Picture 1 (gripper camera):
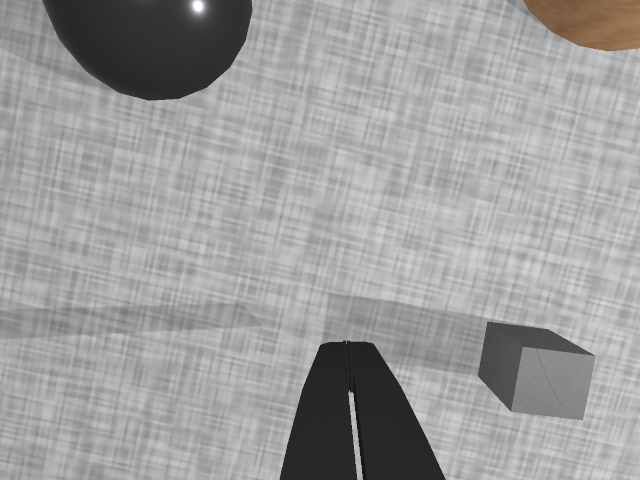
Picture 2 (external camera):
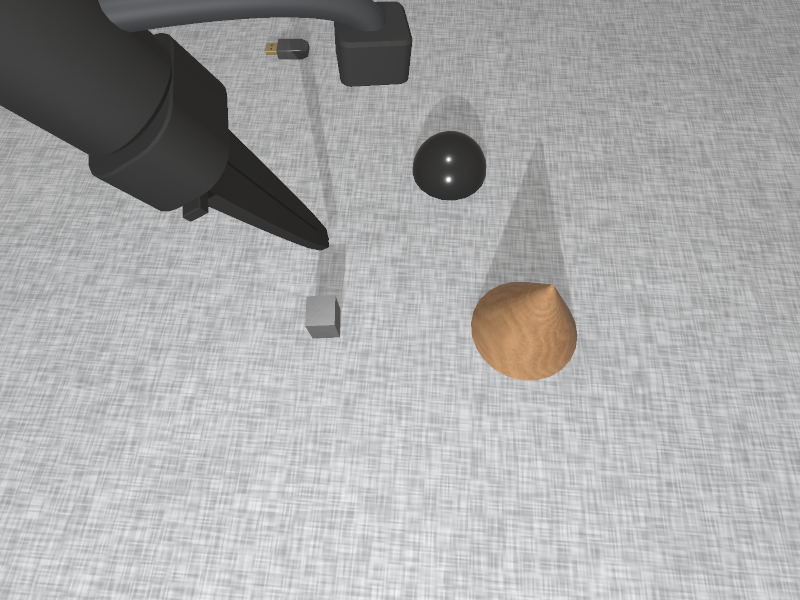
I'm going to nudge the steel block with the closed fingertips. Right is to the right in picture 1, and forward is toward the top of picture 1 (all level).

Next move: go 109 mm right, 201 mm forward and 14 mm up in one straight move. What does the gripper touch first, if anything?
The cone
